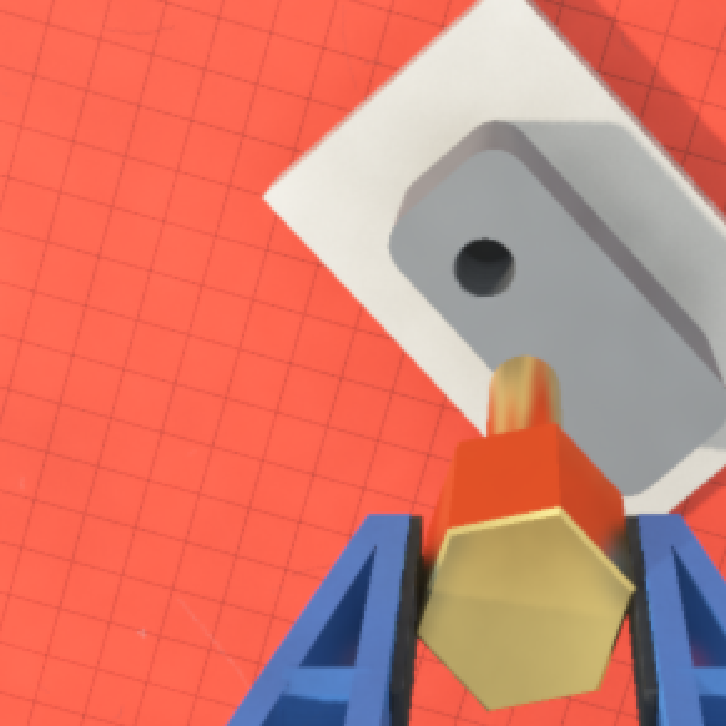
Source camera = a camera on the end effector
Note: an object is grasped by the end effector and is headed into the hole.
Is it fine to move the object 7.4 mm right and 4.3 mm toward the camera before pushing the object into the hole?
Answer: No. That move goes the wrong way. Move the object 7.4 mm left and 4.3 mm toward the camera. Then push it straight in.
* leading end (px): (524, 390)
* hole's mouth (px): (485, 268)
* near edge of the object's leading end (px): (526, 355)
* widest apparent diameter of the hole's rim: 61 px
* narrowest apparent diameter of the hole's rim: 58 px
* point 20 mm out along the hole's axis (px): (481, 308)
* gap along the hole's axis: 41.1 mm
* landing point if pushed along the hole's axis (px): (525, 294)
